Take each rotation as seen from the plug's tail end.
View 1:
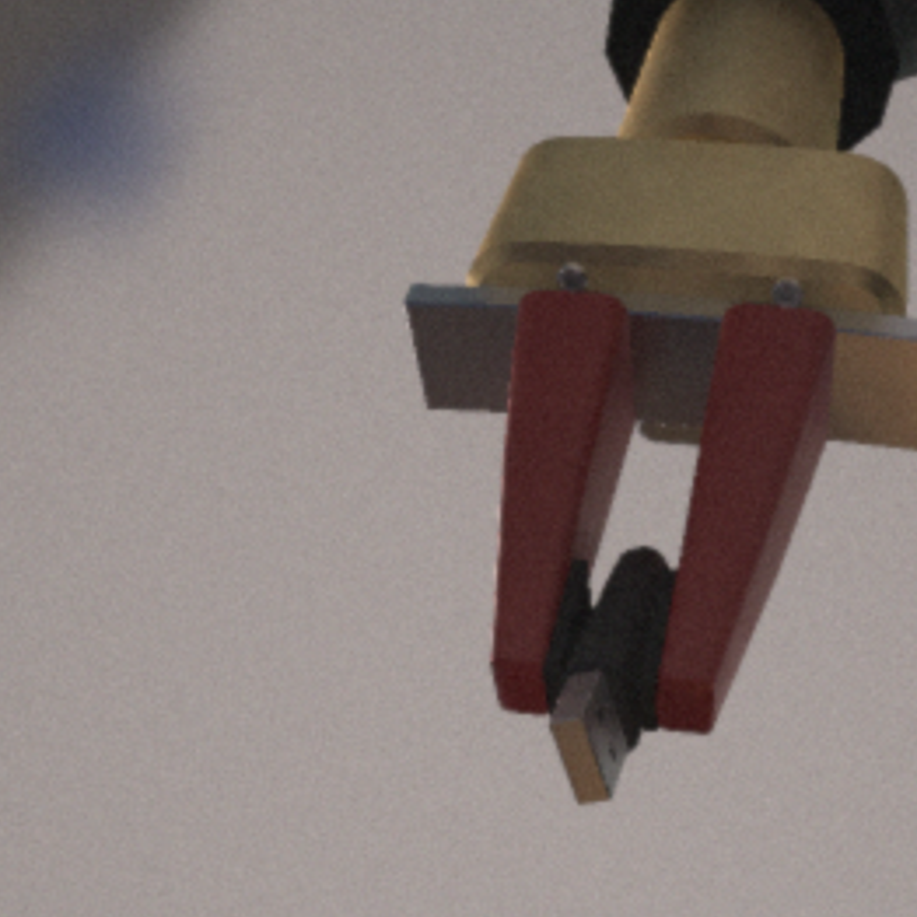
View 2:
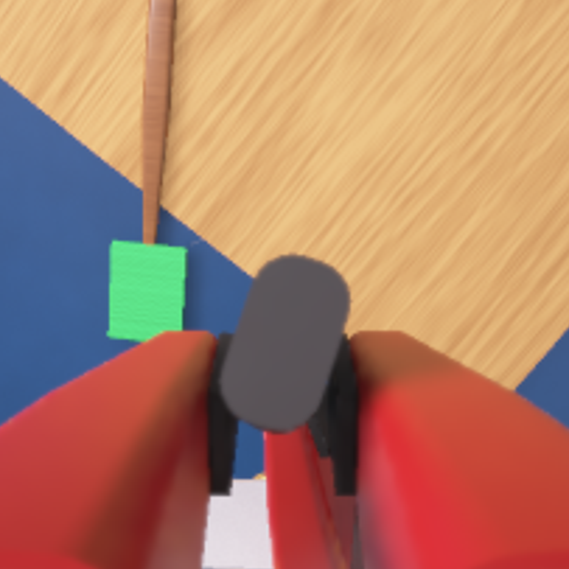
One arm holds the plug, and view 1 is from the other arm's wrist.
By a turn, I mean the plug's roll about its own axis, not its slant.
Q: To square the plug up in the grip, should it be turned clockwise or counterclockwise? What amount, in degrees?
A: counterclockwise, 18°
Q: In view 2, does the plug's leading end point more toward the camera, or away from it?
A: away
